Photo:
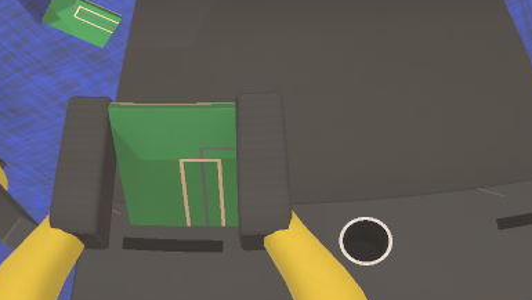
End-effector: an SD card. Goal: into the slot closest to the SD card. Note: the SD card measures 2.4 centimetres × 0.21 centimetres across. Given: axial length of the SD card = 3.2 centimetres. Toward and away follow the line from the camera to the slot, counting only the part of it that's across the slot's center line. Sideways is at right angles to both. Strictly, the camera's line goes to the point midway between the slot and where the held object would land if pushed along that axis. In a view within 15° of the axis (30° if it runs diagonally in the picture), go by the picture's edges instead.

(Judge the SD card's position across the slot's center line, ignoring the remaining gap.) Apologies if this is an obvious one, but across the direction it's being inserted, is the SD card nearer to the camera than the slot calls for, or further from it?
nearer
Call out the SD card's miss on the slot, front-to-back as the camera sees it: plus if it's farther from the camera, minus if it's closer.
-3.4 mm
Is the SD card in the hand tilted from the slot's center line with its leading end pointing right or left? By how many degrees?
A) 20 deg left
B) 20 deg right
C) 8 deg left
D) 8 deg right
C
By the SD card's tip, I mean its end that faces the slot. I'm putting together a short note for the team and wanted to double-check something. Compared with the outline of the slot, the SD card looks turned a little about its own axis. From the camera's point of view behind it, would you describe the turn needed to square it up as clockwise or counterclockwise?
Clockwise
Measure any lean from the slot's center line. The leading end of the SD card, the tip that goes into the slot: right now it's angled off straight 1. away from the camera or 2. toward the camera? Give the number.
2
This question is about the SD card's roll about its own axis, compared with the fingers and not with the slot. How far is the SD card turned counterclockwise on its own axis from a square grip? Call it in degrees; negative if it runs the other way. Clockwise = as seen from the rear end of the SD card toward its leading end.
0
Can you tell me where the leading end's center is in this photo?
[185, 223]
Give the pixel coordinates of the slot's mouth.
[172, 245]
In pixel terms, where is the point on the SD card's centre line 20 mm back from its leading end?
[176, 155]
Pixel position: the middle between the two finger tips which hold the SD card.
[175, 108]
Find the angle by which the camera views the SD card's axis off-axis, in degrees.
44
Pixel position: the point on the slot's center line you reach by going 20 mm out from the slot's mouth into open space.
[158, 213]
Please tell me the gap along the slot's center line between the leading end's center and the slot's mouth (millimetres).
17.9
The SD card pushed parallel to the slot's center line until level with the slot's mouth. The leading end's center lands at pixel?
[194, 250]
